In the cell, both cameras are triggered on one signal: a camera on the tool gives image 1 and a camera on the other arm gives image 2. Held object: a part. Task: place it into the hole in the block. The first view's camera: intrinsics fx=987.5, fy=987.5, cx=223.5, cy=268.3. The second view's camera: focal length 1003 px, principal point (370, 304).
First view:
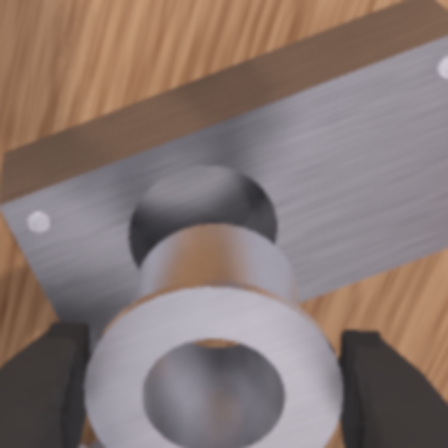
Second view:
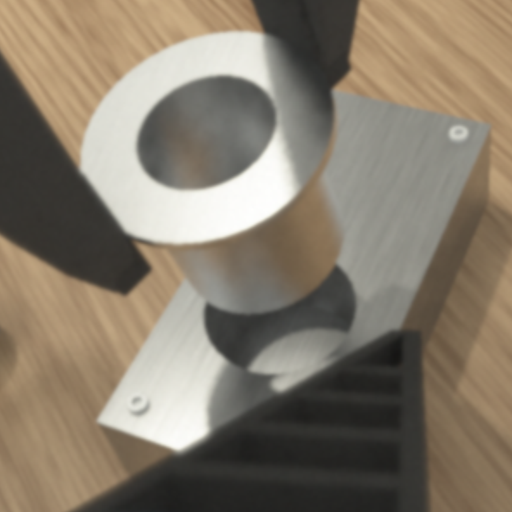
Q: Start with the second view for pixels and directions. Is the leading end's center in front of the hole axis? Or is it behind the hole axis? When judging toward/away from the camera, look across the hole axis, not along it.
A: in front
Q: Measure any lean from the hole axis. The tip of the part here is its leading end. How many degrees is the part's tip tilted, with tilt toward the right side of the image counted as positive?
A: 8°
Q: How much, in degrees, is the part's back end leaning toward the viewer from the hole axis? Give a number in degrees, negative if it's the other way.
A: +4
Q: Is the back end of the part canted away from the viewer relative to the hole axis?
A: no
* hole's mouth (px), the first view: (203, 234)
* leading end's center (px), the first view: (216, 296)
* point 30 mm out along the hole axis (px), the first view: (227, 319)
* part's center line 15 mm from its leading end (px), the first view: (215, 344)
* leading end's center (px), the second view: (262, 240)
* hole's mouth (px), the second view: (279, 307)
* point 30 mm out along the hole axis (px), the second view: (253, 202)
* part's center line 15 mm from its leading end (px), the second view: (235, 188)
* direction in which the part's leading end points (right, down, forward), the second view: [0.19, 0.49, 0.85]
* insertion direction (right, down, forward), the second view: [0.07, 0.59, 0.81]
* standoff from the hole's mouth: 21.4 mm
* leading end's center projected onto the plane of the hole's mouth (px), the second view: (280, 312)
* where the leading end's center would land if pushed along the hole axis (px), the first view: (200, 238)
